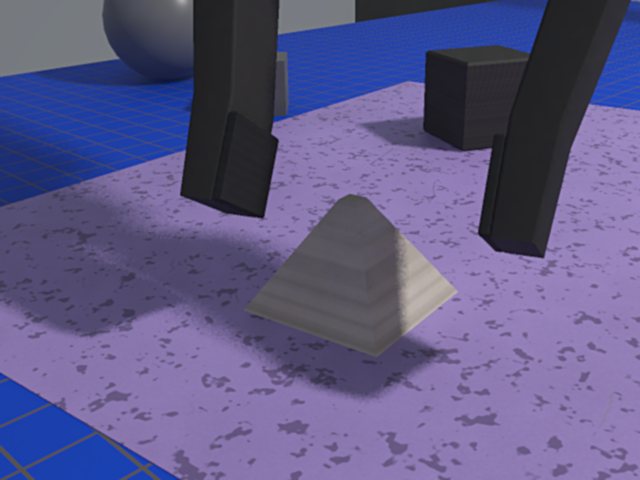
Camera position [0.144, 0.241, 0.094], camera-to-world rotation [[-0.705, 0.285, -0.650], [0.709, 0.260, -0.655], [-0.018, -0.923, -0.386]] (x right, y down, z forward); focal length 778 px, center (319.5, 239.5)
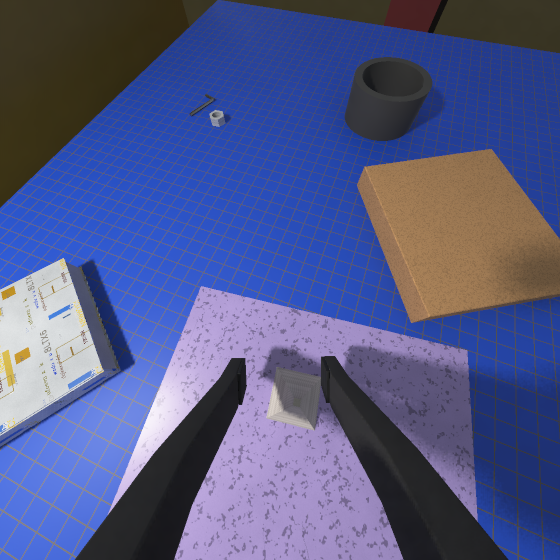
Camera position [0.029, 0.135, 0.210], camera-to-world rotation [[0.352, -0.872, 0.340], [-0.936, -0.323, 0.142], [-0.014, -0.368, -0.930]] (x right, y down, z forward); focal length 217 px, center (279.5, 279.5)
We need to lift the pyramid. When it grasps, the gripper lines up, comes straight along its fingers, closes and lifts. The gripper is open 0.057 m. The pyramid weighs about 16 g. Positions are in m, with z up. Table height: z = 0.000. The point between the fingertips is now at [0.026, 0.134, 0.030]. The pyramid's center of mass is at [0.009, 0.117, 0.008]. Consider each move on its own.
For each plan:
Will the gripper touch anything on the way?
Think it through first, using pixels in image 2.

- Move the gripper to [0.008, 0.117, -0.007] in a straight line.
Path of the gripper's tip: [283, 371] to [293, 397]
Height above the table: 0.030 m to -0.007 m
After 0.029 m, a finger hits the table at [245, 402].
Answer: Yes.

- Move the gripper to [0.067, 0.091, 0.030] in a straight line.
Path of the gripper's tip: [283, 371] to [350, 339]
Height above the table: 0.030 m to 0.030 m
Nothing is in the way.
Answer: No.
